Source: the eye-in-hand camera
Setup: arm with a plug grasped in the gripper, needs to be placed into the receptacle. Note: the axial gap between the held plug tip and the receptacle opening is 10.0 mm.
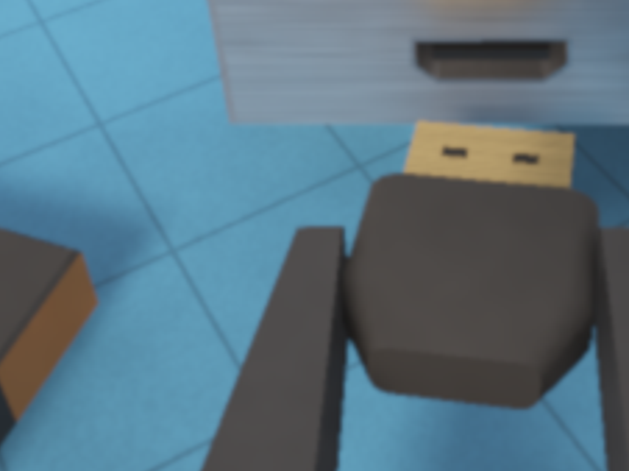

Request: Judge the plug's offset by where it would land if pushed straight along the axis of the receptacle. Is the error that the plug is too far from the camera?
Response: Yes
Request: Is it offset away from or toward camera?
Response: Away
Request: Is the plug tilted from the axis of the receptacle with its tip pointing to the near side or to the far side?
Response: far side
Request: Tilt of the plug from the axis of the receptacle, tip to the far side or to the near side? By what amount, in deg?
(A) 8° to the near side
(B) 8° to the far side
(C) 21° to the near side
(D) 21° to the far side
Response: B
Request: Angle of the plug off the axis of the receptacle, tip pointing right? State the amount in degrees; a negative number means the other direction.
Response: 7
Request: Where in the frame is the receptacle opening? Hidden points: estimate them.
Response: (491, 60)
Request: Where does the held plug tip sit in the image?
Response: (495, 146)
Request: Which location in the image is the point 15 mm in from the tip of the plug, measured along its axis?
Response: (474, 260)
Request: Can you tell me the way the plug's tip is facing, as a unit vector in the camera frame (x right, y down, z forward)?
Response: [0.17, -0.52, 0.84]
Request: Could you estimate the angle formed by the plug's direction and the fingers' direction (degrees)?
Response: 11
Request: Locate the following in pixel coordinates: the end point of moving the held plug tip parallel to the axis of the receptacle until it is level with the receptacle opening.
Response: (493, 71)
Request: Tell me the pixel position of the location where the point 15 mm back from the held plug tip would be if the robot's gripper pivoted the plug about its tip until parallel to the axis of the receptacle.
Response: (498, 280)
